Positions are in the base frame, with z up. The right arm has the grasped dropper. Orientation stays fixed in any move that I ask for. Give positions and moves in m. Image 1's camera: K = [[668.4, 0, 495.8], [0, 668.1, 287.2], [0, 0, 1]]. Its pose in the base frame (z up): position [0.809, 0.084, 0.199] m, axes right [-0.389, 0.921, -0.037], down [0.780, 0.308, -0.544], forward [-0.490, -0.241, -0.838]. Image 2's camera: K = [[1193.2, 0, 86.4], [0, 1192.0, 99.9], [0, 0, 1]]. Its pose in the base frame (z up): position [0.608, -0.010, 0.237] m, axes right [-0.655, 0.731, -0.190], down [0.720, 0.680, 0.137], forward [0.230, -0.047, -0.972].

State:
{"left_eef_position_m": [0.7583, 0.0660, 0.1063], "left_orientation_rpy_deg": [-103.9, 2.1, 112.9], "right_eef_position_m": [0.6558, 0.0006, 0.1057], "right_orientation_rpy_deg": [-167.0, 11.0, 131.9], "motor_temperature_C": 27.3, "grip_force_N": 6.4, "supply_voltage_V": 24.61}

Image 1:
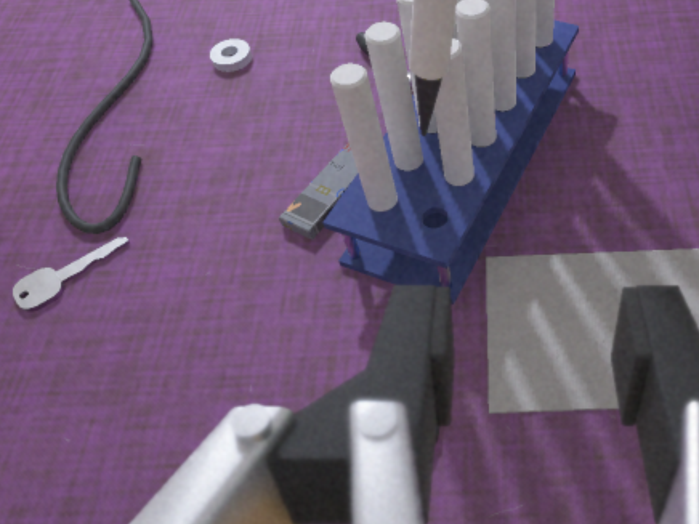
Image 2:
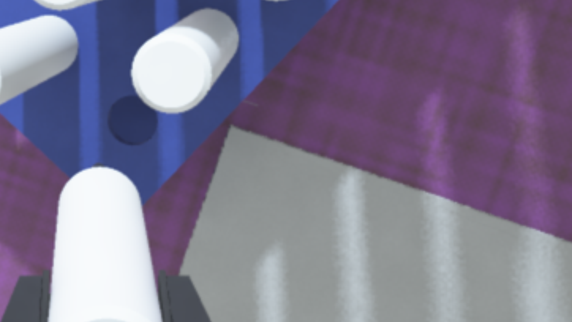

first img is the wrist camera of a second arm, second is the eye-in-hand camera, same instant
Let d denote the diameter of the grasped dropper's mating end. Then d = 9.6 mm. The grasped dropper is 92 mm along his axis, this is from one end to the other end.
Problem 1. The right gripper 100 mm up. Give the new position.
[0.6558, 0.0006, 0.2057]
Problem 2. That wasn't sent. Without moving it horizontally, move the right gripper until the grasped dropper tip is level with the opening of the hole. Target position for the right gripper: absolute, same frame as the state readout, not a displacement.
[0.6558, 0.0006, 0.0591]
